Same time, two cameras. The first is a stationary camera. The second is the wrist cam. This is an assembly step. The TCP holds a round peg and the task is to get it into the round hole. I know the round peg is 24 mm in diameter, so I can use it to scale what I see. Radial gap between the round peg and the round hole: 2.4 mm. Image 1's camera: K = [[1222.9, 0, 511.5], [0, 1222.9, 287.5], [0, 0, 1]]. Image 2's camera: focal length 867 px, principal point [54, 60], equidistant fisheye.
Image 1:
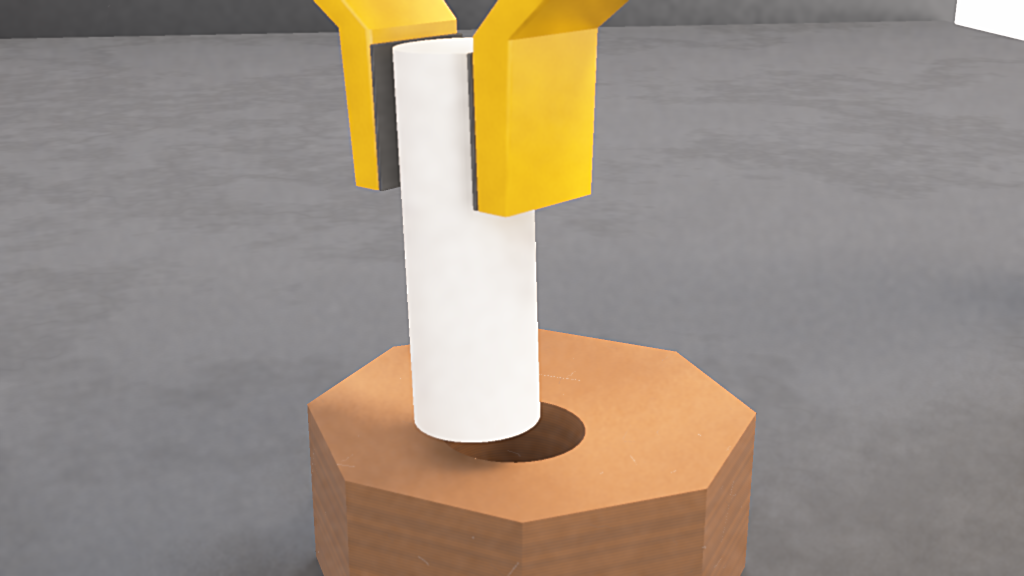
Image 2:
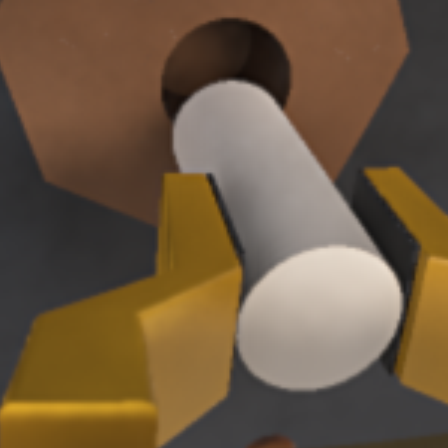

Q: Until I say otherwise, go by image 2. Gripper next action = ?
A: Swing the round peg's rear end 2 degrees right, pivoting on its tip. Shift the round peg 9.4 mm up in the image. Then guide it straight in.

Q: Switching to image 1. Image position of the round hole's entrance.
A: [512, 429]

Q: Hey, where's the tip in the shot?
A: [477, 415]

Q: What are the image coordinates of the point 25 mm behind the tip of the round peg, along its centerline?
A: [471, 291]

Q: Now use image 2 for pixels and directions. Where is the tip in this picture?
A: [228, 135]

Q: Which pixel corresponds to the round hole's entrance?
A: [227, 83]

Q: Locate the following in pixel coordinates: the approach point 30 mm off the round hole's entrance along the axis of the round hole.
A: [264, 135]

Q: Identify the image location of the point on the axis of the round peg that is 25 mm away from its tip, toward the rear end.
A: [254, 185]

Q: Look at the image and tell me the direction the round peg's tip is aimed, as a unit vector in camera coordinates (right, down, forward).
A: [0.00, -0.29, 0.96]

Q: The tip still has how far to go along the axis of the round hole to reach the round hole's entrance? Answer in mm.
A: 5.9 mm

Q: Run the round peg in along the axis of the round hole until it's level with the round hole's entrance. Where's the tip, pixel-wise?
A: [222, 125]

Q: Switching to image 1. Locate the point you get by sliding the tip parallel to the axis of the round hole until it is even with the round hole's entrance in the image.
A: [477, 443]

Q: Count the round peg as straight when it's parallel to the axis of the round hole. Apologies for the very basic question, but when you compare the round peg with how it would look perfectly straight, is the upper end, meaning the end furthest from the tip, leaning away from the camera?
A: Yes

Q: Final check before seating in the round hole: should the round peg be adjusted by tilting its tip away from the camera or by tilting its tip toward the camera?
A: It should be adjusted by tilting its tip 2° away from the camera.
